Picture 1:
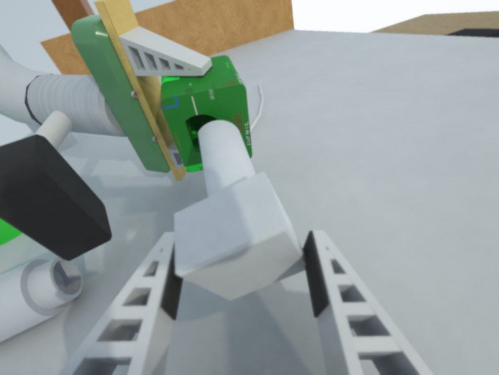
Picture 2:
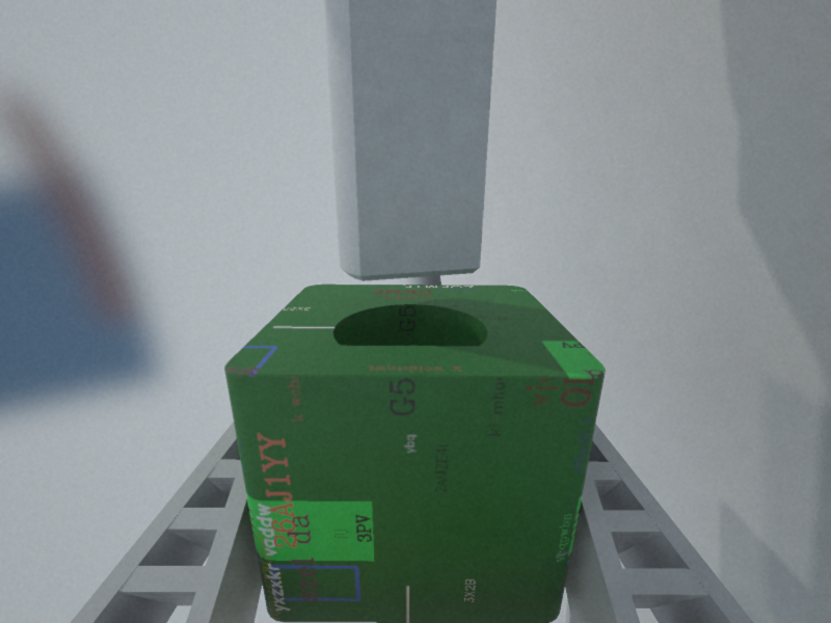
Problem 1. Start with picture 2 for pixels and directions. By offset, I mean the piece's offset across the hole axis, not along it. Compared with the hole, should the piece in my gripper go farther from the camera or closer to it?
It should go closer to the camera.
